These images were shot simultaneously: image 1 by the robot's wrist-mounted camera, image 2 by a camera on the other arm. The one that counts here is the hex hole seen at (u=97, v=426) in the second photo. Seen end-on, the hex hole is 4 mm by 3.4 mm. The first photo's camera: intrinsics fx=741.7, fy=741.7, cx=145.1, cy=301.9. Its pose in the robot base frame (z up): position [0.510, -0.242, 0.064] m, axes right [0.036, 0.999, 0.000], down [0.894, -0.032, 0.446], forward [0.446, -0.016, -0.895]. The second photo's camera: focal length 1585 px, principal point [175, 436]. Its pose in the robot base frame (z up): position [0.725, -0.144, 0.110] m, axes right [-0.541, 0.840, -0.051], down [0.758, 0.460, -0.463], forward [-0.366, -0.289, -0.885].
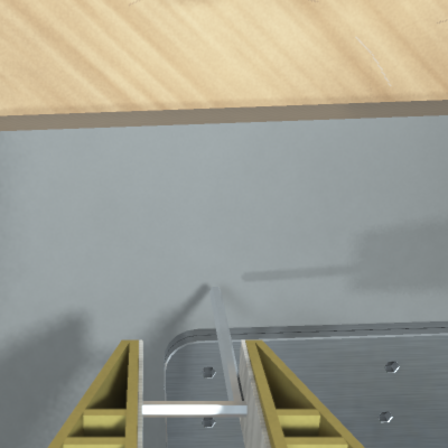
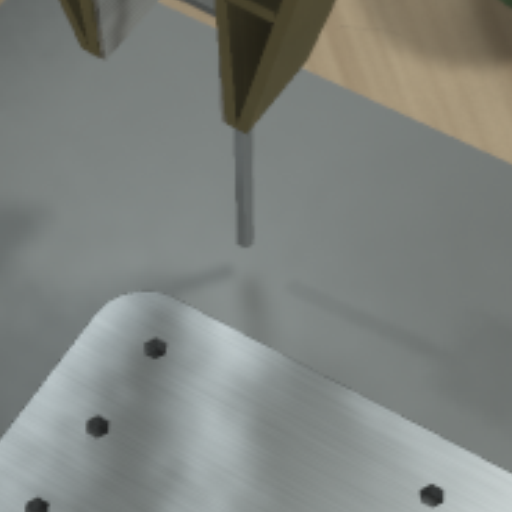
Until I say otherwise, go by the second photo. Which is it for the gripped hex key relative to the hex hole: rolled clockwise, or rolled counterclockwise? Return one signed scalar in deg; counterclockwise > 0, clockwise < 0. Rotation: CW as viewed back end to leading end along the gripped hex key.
-2
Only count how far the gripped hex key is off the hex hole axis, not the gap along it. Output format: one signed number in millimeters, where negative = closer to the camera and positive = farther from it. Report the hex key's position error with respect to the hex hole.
32.4
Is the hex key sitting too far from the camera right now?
Yes
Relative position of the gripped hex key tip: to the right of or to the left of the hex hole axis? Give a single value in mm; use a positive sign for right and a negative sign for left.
27.2
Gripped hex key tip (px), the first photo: [215, 291]
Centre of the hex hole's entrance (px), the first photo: [208, 422]
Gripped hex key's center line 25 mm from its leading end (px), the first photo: [224, 337]
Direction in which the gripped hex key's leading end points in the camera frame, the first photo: [0.00, -0.45, 0.89]
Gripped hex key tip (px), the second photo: [245, 241]
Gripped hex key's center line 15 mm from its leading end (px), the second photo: [244, 187]
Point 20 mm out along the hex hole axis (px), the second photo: [84, 363]
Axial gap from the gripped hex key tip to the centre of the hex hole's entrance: 0.2 mm
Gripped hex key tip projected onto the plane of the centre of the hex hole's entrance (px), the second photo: [245, 241]
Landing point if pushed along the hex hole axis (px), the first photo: [215, 290]
